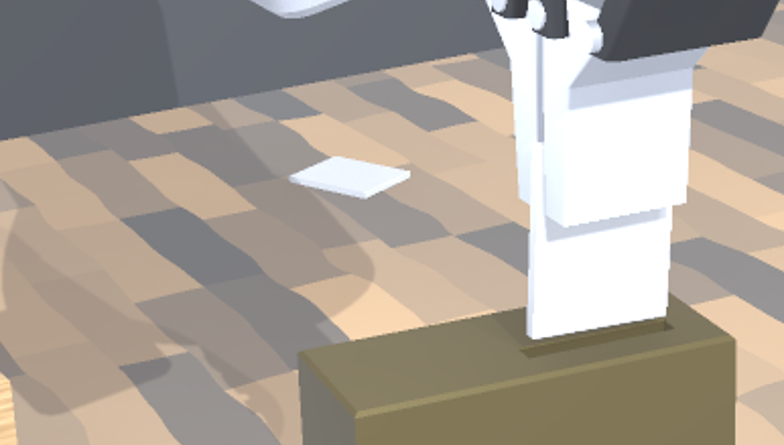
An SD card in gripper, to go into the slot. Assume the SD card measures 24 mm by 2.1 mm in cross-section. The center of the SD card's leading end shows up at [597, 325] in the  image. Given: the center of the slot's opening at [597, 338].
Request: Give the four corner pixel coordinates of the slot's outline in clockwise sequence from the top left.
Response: [519, 348], [663, 319], [675, 328], [529, 357]
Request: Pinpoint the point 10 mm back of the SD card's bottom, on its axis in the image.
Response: [599, 267]
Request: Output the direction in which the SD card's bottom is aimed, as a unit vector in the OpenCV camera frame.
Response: [0.01, 0.94, 0.34]
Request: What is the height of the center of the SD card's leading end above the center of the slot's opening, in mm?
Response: 2.2 mm
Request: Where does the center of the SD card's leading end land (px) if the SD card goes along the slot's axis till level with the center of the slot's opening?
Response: [597, 338]
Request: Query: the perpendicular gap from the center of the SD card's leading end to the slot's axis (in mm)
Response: 0.1 mm
